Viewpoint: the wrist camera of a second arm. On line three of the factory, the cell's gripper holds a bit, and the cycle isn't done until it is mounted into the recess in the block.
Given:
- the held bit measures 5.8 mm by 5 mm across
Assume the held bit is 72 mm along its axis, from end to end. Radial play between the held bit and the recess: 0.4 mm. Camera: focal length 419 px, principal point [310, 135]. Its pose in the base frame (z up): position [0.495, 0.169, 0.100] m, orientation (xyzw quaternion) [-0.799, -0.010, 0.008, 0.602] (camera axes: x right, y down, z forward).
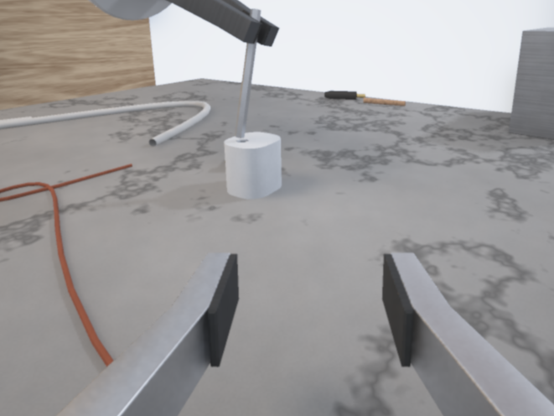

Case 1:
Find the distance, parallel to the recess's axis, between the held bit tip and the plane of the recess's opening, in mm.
2.2 mm
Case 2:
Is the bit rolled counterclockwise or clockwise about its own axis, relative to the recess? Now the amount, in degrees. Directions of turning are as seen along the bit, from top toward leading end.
Unclear from this view: somewhere between 39° clockwise and 7° counterclockwise. I'd look again from closer, or from another side.
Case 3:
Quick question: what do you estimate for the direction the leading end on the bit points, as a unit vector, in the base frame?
[-0.16, -0.09, -0.98]
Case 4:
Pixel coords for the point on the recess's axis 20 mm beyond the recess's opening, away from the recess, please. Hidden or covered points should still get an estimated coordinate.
[240, 106]
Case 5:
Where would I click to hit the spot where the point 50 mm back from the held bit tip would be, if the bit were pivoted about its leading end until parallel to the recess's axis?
[234, 48]
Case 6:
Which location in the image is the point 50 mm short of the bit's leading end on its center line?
[250, 49]
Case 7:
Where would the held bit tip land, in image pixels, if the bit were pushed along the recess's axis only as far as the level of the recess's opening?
[239, 140]
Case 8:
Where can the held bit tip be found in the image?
[239, 137]
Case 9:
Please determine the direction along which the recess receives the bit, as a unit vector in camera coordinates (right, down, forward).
[0.00, 0.96, 0.28]
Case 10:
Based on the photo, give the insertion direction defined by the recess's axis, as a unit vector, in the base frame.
[0.00, 0.00, -1.00]
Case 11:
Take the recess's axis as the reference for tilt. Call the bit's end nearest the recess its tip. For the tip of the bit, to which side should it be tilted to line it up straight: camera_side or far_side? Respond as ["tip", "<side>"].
["tip", "far_side"]
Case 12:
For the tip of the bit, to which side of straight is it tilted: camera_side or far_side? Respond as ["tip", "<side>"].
["tip", "camera_side"]
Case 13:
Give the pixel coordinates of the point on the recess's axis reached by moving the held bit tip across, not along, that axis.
[242, 137]
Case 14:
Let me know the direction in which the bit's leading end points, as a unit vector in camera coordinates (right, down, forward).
[-0.16, 0.97, 0.19]
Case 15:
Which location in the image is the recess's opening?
[242, 140]
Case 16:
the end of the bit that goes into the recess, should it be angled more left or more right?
right
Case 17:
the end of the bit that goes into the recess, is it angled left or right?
left
